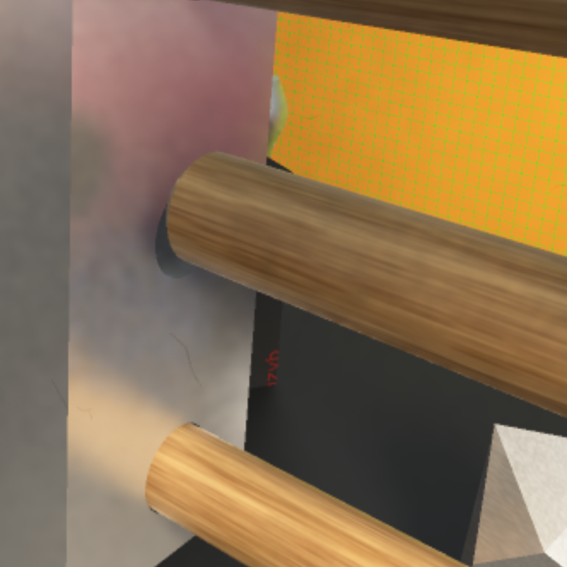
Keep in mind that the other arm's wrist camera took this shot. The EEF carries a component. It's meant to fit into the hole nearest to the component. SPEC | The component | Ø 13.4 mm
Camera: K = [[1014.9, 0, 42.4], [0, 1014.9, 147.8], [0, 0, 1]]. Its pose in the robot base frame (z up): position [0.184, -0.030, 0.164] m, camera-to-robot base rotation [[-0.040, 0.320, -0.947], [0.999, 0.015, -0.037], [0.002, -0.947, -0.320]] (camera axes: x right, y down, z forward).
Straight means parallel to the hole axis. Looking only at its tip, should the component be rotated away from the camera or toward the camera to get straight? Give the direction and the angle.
Toward the camera, 2°
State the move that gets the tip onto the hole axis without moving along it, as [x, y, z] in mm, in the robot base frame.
[-8.1, 7.6, -9.3]
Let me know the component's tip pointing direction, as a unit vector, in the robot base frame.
[-0.71, -0.70, 0.00]
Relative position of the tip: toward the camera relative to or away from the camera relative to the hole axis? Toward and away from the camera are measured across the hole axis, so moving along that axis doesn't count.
Toward
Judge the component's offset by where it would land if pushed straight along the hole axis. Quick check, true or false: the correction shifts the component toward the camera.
False
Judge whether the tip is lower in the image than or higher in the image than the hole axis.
Higher
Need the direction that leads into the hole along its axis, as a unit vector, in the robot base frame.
[-0.69, -0.73, 0.00]
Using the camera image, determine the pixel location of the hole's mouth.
(188, 228)
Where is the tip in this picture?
(195, 203)
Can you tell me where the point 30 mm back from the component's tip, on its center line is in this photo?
(435, 289)
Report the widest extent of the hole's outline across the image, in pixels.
104 px
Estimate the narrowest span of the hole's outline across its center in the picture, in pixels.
57 px
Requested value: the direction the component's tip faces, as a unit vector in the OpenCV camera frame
[-0.67, -0.24, 0.70]
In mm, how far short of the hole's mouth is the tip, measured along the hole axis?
9 mm
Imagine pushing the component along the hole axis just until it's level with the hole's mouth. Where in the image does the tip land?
(136, 184)
